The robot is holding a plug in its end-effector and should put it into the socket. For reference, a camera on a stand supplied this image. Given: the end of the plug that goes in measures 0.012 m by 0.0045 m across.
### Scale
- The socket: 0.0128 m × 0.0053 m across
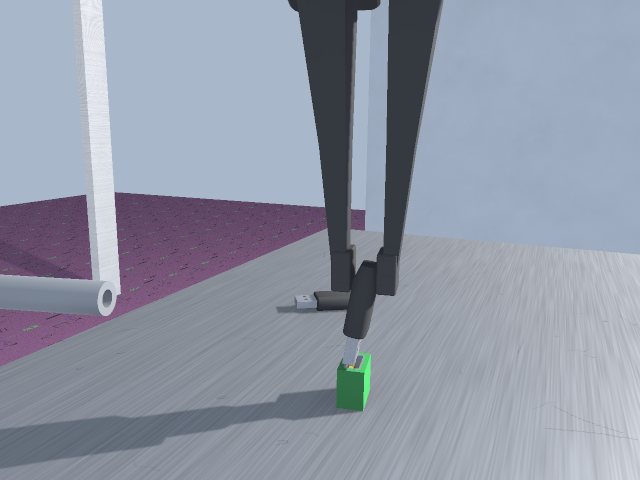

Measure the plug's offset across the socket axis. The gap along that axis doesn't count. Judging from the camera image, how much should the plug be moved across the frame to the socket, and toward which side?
1.7 mm toward the right
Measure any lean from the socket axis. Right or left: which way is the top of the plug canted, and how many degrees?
Right, 9.5 degrees
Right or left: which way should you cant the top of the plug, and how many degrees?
Left, 9.5 degrees
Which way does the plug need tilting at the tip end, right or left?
Right
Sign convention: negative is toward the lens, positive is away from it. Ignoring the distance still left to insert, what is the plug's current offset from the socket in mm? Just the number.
-1.8
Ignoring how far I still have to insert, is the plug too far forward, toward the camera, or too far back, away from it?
It's too far forward.
